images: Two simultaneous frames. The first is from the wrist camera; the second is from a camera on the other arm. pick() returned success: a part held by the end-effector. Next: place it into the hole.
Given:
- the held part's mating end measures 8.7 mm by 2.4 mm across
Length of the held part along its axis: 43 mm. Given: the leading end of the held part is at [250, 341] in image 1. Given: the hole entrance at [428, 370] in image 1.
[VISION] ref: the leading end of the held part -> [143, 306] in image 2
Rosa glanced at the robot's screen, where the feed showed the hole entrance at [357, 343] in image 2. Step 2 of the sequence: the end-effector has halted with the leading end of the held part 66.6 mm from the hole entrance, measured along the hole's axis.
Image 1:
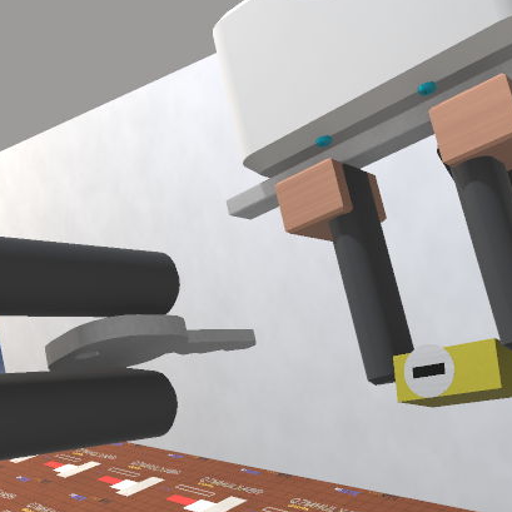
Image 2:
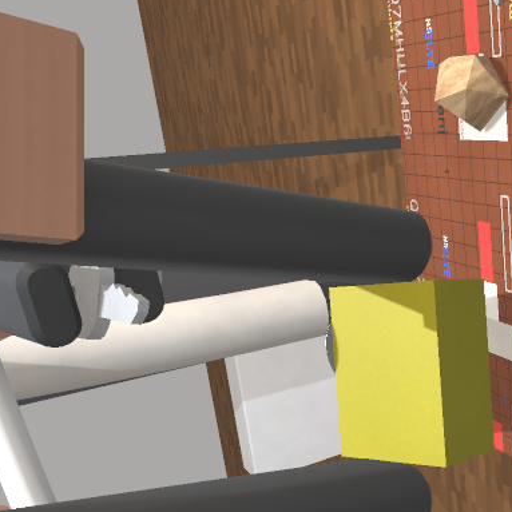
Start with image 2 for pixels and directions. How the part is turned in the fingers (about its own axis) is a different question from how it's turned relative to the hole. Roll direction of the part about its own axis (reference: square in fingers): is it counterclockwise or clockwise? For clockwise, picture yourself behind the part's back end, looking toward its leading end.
counterclockwise
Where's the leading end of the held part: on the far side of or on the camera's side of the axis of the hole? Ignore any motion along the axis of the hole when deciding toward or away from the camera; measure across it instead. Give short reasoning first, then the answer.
Image 2: leading end at [143, 306], hole at [357, 343]
Image 1: leading end at [250, 341], hole at [428, 370]
Let g be the gap along the axis, d the offset away from image 2's camera, and s the offset downward in image 2
s ≈ -9.1 mm
In image 2 it looks 47.1 mm out along the axis: 0.69 g - 0.72 d - 0.03 s = 47.1
In image 1 it looks 3.0 mm across the axis (down is positive): 0.92 d - 0.4 s = 3.0
Solving: g = 67.1 mm, d = -0.7 mm
=> camera's side
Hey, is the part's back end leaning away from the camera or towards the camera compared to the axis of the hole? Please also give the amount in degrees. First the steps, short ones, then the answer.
Leading end at [143, 306]
30 mm back along its center line: [93, 296]
If it were straight, that would be at [76, 310]
The difference has a component of 16.7 px away from the camera
At about 4.18 px/mm, that's 16.7 / 4.18 = 4.0 mm
Its back end leans asin(4.0 / 30) = 8° that way, so its leading end points towards the camera
=> away, 8°
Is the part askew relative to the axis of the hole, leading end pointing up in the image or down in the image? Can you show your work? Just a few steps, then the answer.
Leading end at [143, 306]
30 mm back along its center line: [93, 296]
If it were straight, that would be at [76, 310]
The difference has a component of 13.7 px up in the image
At about 4.01 px/mm, that's 13.7 / 4.01 = 3.4 mm
Its back end leans asin(3.4 / 30) = 7° that way, so its leading end points down in the image
=> down
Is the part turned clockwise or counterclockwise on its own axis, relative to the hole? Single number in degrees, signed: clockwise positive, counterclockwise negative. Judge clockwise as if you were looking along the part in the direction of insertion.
-7
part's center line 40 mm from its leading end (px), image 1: [80, 345]
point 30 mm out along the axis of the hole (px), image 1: [375, 357]
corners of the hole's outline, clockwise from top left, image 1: [412, 367], [444, 362], [445, 373], [413, 378]
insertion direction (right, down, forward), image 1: [0.61, 0.17, 0.78]
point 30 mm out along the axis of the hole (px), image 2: [251, 345]
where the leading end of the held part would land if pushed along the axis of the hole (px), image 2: [352, 292]
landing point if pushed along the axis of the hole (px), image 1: [398, 374]
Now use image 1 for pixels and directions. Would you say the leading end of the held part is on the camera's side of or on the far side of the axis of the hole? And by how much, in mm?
far side, 8.7 mm
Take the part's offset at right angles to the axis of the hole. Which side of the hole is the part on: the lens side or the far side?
the far side
